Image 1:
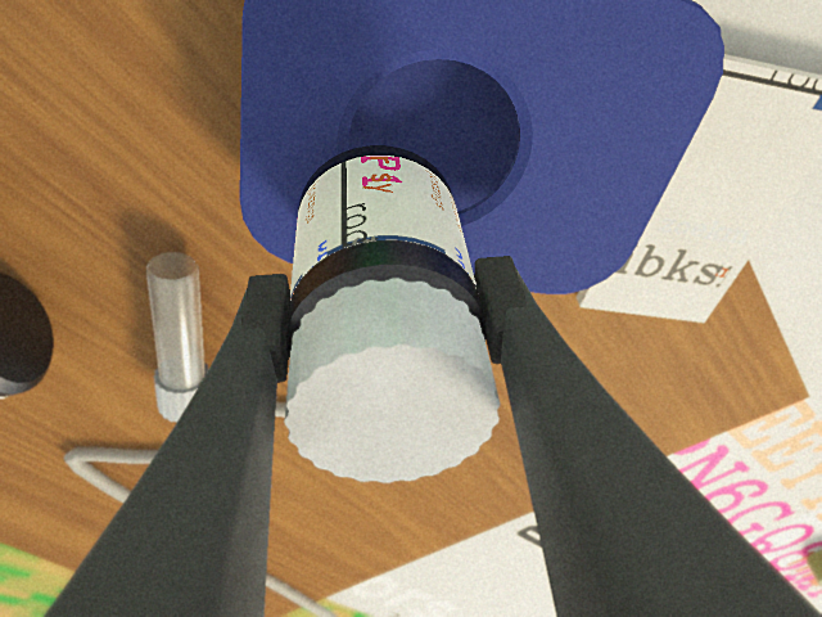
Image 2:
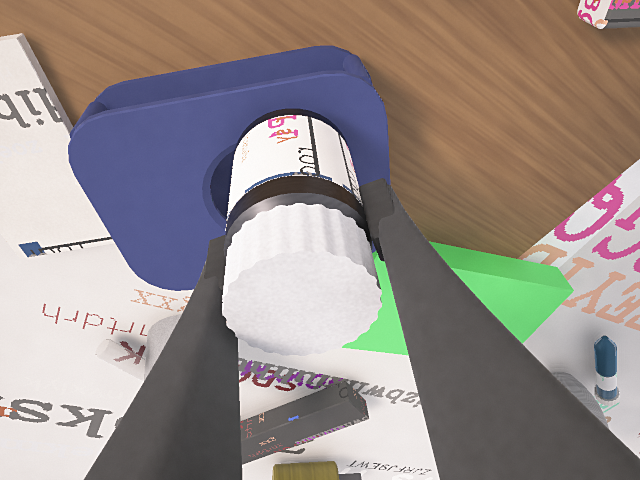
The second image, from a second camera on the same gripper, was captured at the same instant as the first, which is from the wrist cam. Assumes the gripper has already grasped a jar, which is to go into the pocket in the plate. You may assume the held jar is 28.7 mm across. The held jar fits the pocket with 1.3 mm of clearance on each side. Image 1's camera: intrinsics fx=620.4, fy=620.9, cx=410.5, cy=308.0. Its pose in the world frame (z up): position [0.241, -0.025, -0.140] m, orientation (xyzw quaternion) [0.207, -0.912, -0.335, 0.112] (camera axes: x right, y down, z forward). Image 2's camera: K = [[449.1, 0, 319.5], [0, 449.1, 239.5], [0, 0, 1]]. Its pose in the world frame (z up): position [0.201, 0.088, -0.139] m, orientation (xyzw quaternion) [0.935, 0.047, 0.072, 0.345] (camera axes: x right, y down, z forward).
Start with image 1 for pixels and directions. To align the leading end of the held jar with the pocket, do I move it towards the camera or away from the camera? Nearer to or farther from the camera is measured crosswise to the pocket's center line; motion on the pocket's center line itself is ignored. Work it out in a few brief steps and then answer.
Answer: Image 1: leading end at (376,211), pocket at (435,149)
Image 2: leading end at (292,158), pocket at (267,194)
Let g be the gap along the axis, d the offset away from image 1's camera, and s the offset to the right in image 1
s ≈ -12.0 mm
In image 1 it looks 8.6 mm out along the axis: 0.46 g + 0.88 d + 0.1 s = 8.6
In image 2 it looks -9.0 mm out along the axis: 0.57 g - 0.72 d + 0.38 s = -9.0
Solving: g = 3.8 mm, d = 9.2 mm
Answer: Towards
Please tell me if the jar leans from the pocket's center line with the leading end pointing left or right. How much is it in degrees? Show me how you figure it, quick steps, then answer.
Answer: Leading end at (376,211)
30 mm back along its center line: (385,319)
If it were straight, that would be at (381,319)
The difference has a component of 3.8 px right
At about 6.65 px/mm, that's 3.8 / 6.65 = 0.6 mm
Its tail end leans asin(0.6 / 30) = 1° that way, so its leading end points left
Answer: Left, 1°
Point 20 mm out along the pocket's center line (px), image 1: (447,209)
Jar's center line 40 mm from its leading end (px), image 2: (300,270)
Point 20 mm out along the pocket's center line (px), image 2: (269,242)
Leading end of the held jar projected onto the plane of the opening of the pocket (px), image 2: (291,150)
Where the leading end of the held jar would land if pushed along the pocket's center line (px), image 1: (376,200)
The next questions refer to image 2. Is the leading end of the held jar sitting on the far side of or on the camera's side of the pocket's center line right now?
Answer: Camera's side
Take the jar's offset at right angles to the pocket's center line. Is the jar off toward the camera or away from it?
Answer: toward
